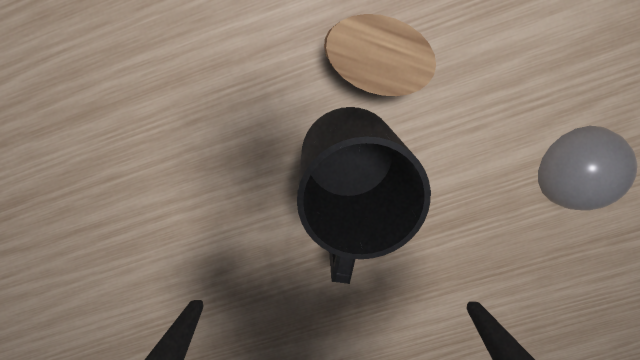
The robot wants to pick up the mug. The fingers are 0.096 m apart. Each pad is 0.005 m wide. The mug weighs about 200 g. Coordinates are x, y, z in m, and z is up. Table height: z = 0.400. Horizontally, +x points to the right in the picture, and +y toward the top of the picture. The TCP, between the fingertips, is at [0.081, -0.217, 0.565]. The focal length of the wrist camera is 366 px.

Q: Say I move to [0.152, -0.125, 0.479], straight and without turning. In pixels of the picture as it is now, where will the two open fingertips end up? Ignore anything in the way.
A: [375, 31] and [567, 36]

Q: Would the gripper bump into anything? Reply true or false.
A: false

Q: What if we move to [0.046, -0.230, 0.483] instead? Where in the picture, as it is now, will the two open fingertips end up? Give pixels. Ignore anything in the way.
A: [183, 227] and [349, 229]

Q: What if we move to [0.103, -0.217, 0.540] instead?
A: [270, 264] and [493, 266]

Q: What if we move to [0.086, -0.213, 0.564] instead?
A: [214, 292] and [480, 293]

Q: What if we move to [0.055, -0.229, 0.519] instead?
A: [177, 261] and [373, 263]

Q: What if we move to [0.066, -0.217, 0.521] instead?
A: [195, 242] and [399, 244]

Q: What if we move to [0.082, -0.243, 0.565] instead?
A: [211, 359] and [458, 359]

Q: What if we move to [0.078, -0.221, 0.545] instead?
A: [207, 279] and [438, 280]
